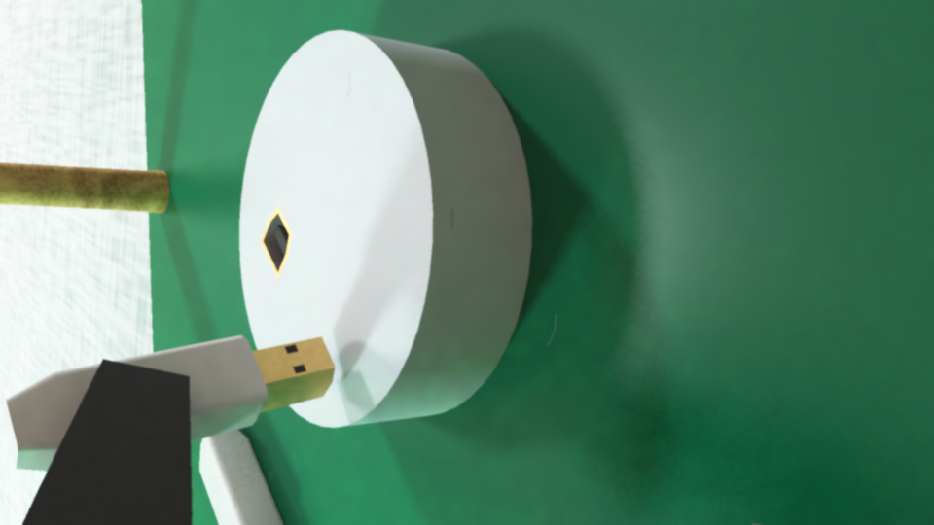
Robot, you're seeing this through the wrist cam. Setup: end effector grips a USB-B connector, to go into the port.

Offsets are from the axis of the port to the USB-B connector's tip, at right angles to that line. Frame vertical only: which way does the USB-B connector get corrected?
Toward the top
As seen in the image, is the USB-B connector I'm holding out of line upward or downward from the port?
downward
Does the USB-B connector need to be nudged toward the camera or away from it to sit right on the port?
Away from it
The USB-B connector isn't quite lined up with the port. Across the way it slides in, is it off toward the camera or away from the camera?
toward
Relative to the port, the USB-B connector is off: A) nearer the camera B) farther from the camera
A
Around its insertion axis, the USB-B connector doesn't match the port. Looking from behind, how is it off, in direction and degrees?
Clockwise by 12°
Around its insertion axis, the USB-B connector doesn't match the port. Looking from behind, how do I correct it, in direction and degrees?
Counter-clockwise by 12°
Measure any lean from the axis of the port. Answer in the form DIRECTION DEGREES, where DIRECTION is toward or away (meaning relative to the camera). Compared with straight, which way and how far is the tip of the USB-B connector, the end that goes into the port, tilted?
toward 2
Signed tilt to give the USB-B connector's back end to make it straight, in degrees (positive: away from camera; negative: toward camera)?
-2°
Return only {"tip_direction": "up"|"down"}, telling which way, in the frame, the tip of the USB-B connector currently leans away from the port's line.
{"tip_direction": "up"}
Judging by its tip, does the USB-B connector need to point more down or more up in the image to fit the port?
down
